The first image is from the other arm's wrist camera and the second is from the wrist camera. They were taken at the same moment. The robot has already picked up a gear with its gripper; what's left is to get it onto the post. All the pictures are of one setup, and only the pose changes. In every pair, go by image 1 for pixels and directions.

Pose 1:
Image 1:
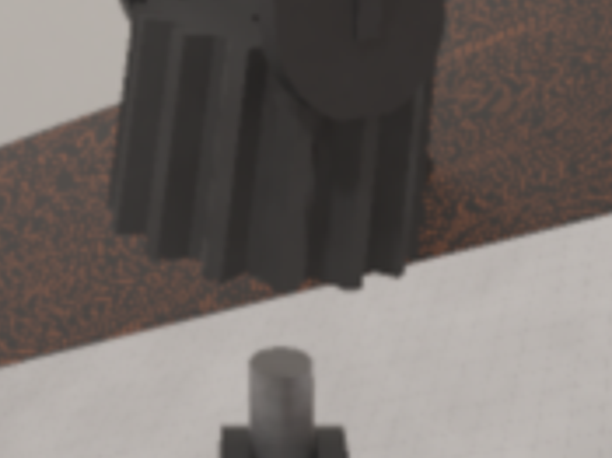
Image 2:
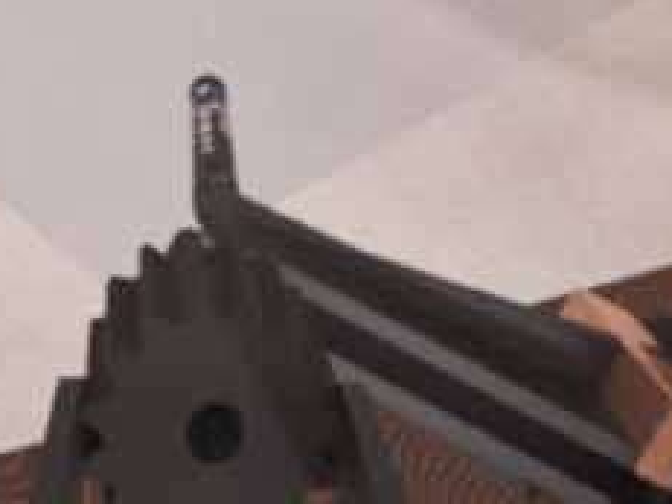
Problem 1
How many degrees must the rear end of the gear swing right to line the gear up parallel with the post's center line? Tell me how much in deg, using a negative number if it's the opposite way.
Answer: -6.9
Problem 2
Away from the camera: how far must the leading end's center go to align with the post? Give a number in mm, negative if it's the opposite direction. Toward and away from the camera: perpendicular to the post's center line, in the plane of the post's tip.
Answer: -4.0
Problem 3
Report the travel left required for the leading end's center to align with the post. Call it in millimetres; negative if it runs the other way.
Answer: -2.3

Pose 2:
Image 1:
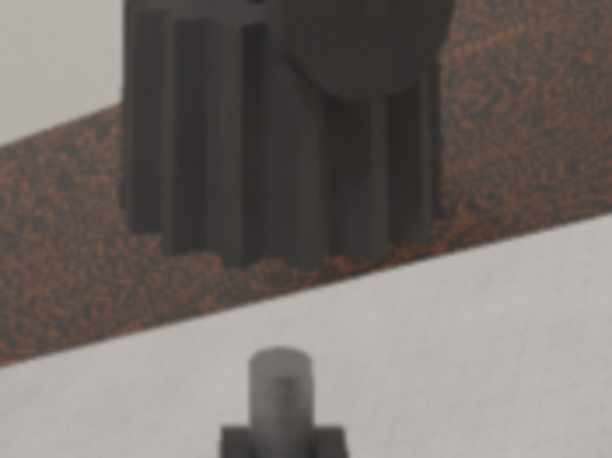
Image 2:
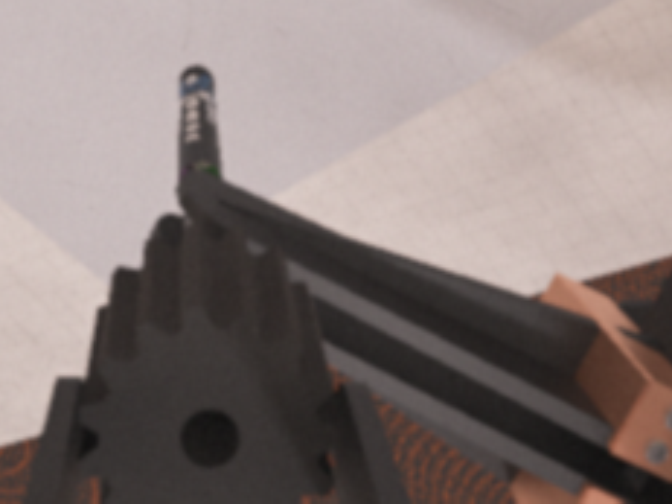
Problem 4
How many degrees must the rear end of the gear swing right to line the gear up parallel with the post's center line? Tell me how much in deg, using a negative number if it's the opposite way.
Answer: 0.0
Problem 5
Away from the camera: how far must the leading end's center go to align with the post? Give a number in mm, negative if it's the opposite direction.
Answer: 0.0
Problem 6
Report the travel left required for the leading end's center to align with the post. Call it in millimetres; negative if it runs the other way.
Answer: 0.0

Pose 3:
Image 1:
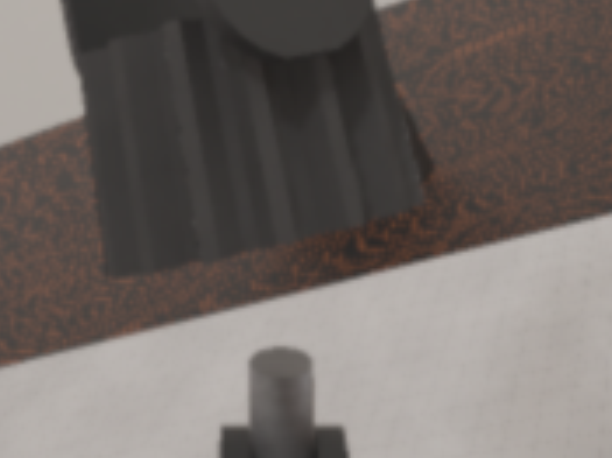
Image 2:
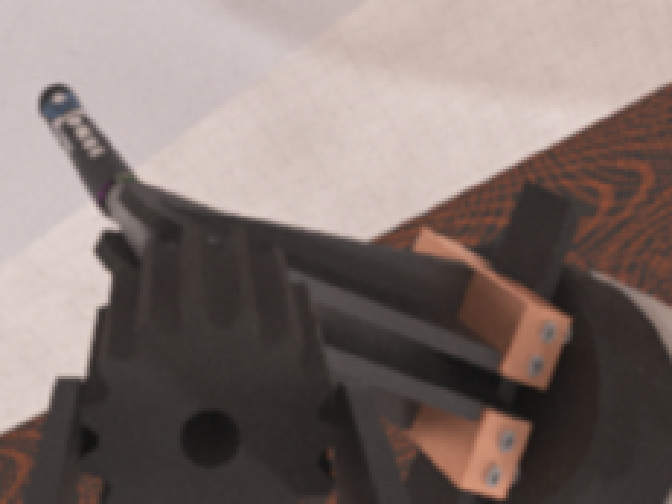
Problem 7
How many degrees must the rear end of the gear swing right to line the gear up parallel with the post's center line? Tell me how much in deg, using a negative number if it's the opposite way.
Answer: 12.2
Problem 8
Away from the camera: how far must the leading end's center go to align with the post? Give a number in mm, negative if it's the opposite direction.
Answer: 1.0
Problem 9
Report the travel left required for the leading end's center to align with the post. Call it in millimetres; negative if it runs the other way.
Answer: -1.6

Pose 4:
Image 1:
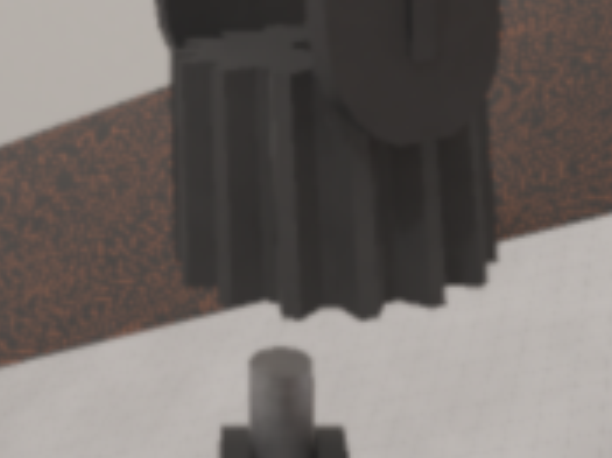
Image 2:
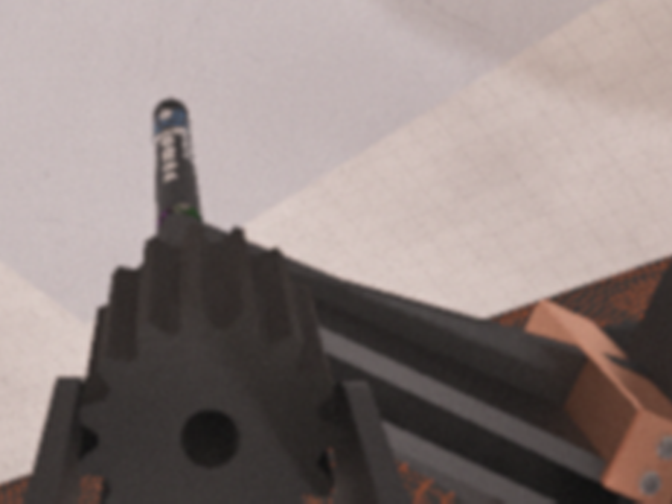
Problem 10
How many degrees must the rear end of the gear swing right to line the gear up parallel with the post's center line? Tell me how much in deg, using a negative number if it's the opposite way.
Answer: 2.4
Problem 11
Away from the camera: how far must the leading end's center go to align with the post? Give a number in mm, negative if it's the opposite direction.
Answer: -1.2
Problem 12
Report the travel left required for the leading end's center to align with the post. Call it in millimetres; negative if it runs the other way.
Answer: 6.4

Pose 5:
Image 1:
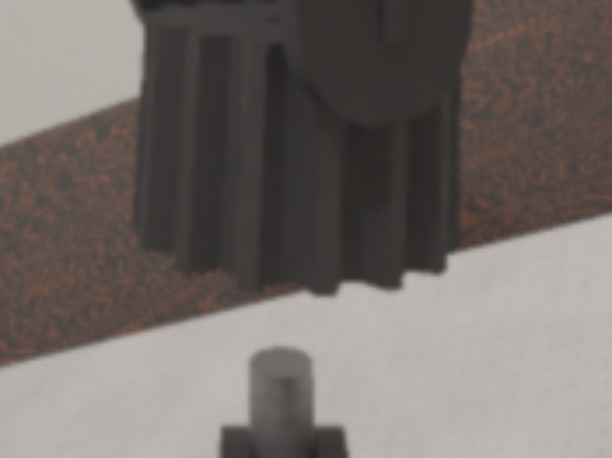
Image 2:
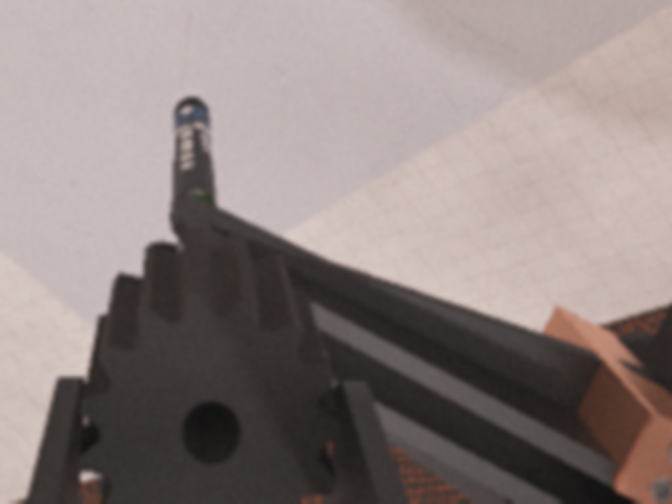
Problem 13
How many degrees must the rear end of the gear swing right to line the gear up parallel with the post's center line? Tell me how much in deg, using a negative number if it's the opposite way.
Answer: -2.6
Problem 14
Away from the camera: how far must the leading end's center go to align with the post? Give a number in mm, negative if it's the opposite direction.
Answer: 0.6
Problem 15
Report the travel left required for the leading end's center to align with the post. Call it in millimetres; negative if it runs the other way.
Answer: 1.5

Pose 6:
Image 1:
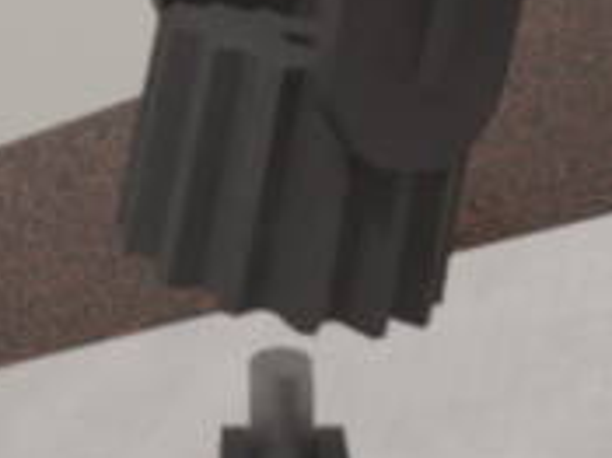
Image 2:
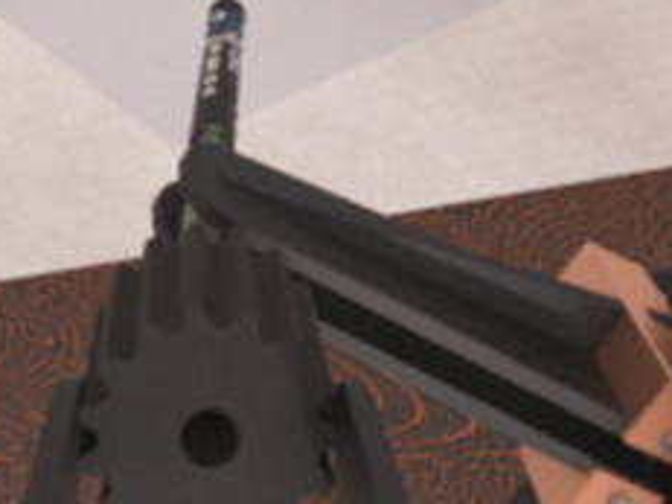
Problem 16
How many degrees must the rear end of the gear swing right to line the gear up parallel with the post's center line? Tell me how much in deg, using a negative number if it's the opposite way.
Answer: -11.5
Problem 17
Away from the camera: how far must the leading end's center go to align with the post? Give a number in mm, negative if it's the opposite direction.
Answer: 3.4
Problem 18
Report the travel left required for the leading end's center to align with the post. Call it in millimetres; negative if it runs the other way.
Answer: -0.5
